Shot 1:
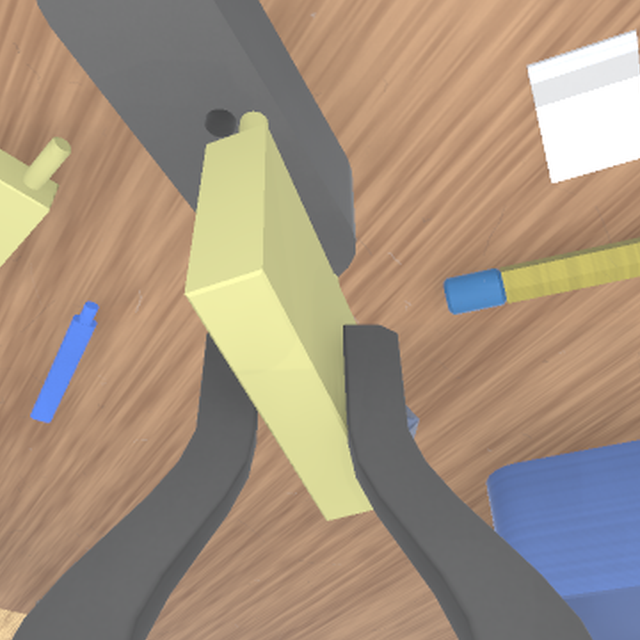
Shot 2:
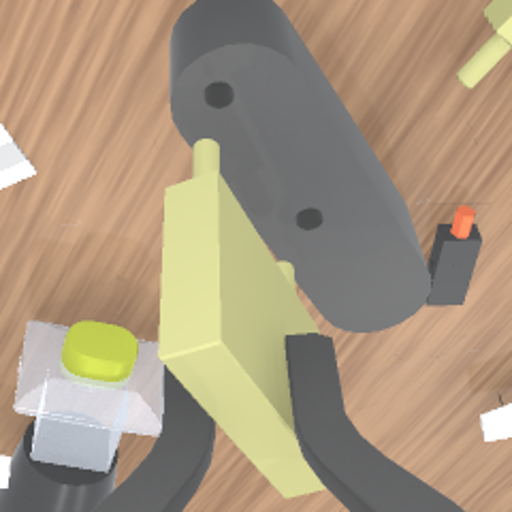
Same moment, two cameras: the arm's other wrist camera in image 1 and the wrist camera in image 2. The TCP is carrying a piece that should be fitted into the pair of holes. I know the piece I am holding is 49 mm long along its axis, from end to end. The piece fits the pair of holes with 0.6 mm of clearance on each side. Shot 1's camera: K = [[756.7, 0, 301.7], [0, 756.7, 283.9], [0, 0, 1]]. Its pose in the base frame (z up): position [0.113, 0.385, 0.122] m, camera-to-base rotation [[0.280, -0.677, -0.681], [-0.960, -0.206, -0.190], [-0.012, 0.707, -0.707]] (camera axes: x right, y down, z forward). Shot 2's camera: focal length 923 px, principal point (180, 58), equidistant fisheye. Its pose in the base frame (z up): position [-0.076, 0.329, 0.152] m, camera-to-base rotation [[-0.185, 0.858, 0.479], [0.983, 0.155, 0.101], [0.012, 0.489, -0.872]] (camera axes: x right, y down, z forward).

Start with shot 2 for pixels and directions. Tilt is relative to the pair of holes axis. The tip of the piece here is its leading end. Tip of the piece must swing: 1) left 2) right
1
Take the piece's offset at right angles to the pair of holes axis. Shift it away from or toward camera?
Toward
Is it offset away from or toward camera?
Away
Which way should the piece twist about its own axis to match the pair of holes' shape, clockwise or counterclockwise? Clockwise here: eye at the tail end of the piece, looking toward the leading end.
Counterclockwise
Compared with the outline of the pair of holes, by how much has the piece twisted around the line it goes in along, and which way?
Clockwise, 6.3°.
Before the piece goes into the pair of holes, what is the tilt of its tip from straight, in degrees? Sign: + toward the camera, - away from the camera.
+5.7°
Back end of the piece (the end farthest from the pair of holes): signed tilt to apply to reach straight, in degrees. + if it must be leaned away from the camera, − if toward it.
-5.7°
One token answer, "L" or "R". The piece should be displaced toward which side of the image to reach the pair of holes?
R
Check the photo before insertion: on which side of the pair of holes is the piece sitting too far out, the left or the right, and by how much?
The left, 5.1 mm
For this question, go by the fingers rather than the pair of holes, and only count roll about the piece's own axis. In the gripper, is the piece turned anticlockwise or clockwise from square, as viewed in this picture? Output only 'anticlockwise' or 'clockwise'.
anticlockwise
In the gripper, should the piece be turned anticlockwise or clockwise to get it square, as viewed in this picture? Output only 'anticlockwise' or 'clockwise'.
clockwise
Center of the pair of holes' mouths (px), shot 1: (268, 194)
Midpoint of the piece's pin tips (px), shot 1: (293, 207)
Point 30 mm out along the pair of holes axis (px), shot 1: (261, 308)
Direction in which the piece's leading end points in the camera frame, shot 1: [-0.03, -0.63, 0.78]
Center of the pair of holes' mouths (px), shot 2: (266, 160)
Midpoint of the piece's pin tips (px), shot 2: (246, 210)
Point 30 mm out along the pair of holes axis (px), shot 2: (282, 263)
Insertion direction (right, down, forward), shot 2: [-0.01, -0.49, 0.87]
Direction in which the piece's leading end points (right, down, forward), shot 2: [0.02, -0.58, 0.82]
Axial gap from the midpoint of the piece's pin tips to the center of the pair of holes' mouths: 9.4 mm
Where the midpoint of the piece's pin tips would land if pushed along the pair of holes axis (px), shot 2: (243, 181)
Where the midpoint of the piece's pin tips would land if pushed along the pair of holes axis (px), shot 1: (294, 175)
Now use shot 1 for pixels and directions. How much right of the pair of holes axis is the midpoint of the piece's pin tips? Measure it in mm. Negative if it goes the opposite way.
+4.6
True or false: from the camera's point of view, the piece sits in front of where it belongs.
True
